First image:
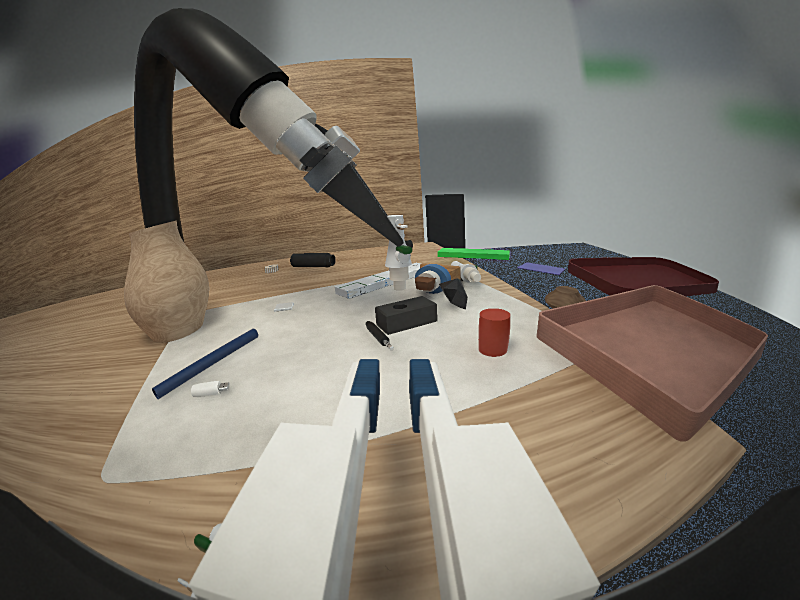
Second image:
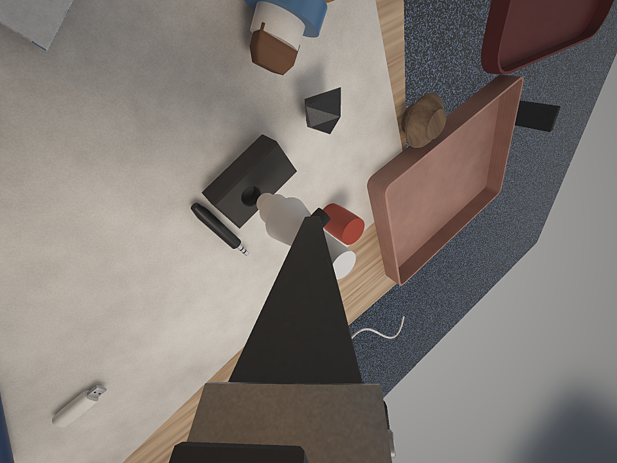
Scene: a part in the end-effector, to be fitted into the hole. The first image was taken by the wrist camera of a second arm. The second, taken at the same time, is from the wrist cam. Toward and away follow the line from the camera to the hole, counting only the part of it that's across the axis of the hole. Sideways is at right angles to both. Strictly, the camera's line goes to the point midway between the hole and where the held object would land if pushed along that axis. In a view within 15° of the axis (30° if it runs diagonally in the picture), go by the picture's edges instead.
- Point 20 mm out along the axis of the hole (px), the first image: (398, 284)
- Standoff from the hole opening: 15.6 mm
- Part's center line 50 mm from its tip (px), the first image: (396, 232)
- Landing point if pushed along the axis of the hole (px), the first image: (401, 305)
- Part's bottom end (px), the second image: (265, 201)
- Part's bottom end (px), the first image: (400, 288)
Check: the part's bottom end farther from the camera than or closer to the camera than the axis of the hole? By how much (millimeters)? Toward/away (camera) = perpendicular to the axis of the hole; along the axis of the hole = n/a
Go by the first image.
Farther, 2.8 mm
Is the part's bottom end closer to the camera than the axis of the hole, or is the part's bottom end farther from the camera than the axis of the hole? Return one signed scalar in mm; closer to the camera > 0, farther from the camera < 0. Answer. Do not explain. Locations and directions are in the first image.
-2.8
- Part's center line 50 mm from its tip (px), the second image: (321, 247)
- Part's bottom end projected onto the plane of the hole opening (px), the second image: (252, 191)
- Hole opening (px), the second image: (251, 196)
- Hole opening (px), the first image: (399, 306)
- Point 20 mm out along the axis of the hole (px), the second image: (268, 210)
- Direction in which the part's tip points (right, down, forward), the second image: [-0.57, -0.45, 0.69]
